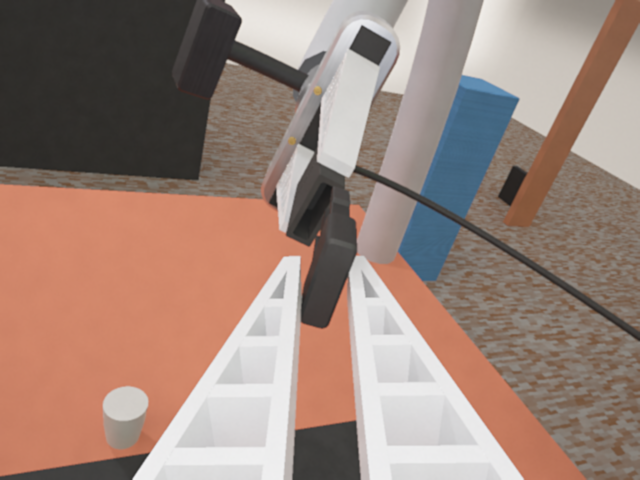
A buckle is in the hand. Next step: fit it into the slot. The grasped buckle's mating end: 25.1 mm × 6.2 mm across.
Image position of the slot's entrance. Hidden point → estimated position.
(314,212)

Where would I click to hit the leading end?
(331,216)

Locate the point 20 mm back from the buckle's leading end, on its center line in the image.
(330,241)

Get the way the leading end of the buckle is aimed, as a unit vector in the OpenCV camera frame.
[0.05, -0.45, 0.89]

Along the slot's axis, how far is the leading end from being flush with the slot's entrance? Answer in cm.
1.53 cm

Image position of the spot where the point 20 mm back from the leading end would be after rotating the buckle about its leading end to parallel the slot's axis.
(330,243)

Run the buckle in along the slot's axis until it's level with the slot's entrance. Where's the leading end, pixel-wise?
(332,199)

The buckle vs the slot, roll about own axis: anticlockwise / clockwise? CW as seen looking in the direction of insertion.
anticlockwise

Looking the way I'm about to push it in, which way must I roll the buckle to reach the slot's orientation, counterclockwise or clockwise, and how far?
Clockwise, 10.7°.

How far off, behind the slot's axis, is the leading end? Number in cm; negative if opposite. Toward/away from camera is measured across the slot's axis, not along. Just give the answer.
-0.63

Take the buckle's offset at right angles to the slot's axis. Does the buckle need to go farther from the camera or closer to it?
Farther from the camera, by 6.3 mm.

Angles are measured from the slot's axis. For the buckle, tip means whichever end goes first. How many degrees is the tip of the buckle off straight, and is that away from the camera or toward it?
1.9°, away from the camera

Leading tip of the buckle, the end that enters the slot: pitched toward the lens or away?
Away

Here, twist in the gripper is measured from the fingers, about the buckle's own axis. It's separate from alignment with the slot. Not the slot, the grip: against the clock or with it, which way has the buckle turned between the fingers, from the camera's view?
with

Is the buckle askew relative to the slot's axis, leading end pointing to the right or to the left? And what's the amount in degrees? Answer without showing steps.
0.4 degrees right

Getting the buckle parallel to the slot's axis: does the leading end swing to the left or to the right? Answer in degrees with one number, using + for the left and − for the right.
0.4

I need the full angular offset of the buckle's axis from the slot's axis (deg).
1.9
